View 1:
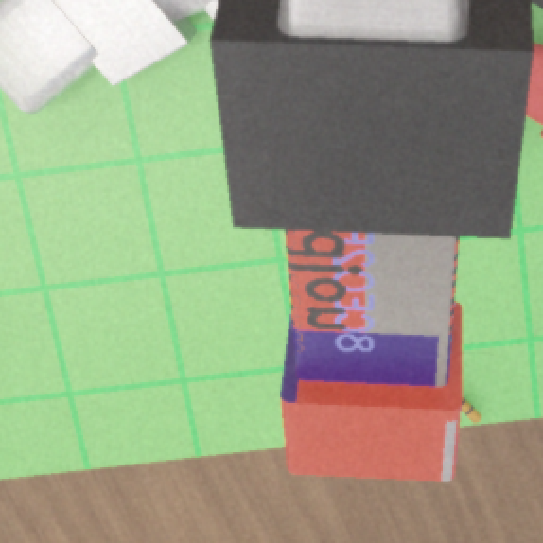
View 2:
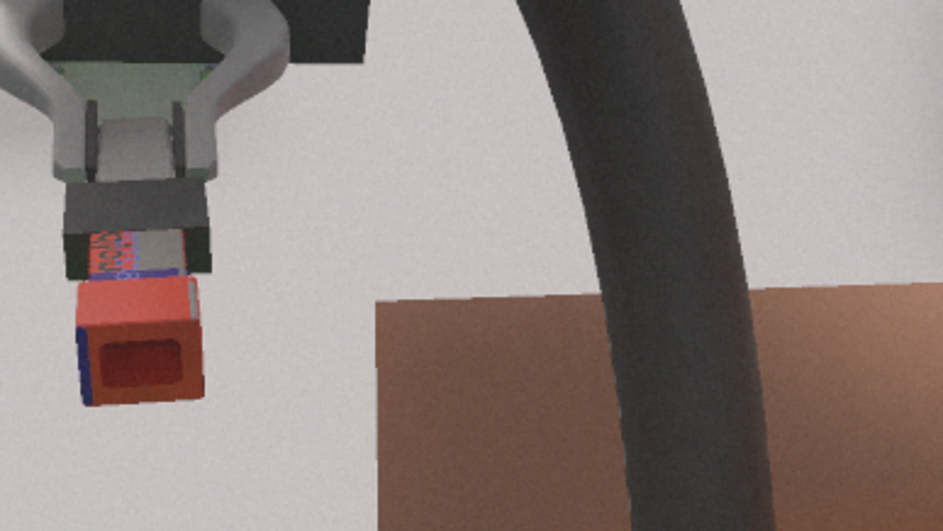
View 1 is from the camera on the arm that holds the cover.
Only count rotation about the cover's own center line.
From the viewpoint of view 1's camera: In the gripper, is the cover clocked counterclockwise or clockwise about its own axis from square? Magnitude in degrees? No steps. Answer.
Clockwise, 3 degrees

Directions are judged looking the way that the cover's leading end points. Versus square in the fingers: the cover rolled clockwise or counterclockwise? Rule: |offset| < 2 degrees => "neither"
Clockwise

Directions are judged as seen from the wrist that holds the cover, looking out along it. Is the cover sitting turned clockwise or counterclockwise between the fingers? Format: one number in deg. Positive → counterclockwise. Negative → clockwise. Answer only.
-3

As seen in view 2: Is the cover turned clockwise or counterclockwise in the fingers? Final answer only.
Counterclockwise
